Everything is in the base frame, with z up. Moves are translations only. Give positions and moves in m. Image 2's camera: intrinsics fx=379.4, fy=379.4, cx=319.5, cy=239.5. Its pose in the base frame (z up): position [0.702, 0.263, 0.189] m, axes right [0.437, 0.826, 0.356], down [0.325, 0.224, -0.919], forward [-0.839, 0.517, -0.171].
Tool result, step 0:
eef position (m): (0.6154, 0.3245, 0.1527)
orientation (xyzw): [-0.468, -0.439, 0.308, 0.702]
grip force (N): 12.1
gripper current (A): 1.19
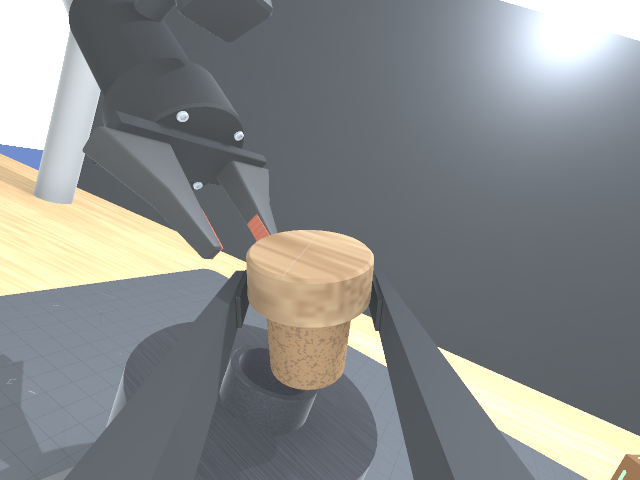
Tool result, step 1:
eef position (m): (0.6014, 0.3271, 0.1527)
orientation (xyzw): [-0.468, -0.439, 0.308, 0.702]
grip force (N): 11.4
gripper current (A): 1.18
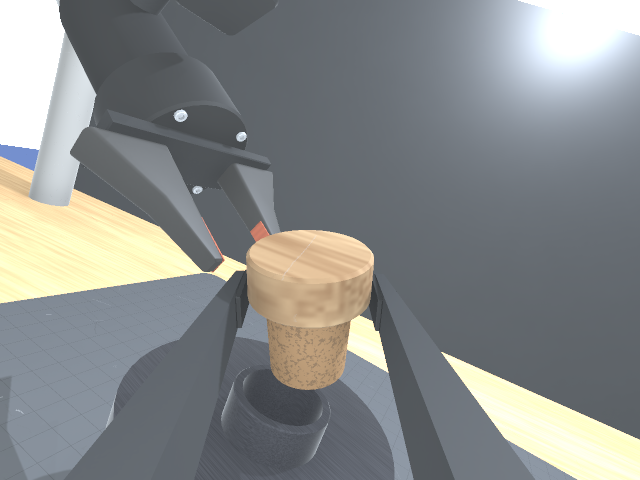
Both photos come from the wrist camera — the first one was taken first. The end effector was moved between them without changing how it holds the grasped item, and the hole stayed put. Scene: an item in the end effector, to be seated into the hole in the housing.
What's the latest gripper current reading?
1.18 A
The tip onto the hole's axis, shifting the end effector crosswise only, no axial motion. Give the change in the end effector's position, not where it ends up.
(0.0021, -0.0059, 0.0000)
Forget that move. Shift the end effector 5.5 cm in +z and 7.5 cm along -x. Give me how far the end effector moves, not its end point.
(-0.0750, 0.0000, 0.0550)
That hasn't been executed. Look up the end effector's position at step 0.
(0.6154, 0.3245, 0.1527)
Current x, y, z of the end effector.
(0.6014, 0.3271, 0.1527)
